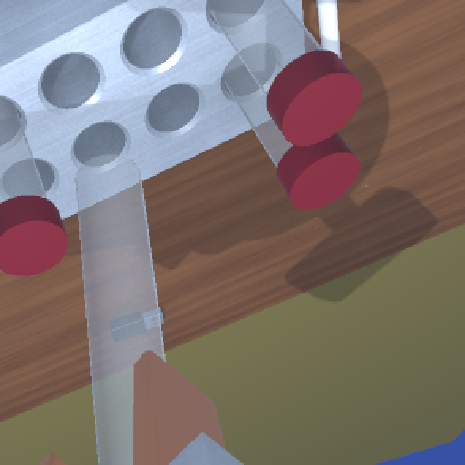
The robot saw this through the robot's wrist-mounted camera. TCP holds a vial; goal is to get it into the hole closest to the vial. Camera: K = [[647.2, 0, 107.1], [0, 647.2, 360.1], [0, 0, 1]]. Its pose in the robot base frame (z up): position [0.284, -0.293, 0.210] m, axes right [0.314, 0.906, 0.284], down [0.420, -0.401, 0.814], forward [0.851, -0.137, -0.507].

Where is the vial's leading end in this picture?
(107, 174)
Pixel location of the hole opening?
(72, 85)
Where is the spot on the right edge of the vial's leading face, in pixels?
(136, 167)
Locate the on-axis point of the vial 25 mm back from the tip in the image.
(116, 256)
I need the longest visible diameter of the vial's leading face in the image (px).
59
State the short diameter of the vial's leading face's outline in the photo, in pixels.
39
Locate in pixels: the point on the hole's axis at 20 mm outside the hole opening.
(90, 128)
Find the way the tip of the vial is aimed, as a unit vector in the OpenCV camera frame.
[-0.09, -0.91, 0.40]
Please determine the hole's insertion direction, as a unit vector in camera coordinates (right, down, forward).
[-0.28, -0.81, 0.51]
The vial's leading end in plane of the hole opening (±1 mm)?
no
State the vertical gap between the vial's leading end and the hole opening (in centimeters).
4.23
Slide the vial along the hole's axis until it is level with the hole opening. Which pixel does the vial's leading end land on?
(66, 78)
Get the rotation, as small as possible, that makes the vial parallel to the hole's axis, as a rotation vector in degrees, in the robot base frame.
[-13, -4, 0]
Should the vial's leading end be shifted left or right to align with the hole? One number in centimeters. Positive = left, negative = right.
-0.06
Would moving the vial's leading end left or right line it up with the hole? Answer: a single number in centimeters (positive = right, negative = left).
0.06
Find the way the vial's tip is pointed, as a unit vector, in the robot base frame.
[-0.07, 0.23, -0.97]
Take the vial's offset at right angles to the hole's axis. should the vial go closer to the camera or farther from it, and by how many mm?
farther from the camera, 3.0 mm
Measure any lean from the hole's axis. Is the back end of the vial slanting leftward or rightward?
It slants leftward.
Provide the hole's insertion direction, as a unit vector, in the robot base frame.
[0.00, 0.00, -1.00]
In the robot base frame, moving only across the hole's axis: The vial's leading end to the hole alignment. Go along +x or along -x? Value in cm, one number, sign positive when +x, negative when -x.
0.30
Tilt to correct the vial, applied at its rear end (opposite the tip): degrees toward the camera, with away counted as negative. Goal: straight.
4°
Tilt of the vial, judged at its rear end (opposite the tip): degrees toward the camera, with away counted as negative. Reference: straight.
-4°
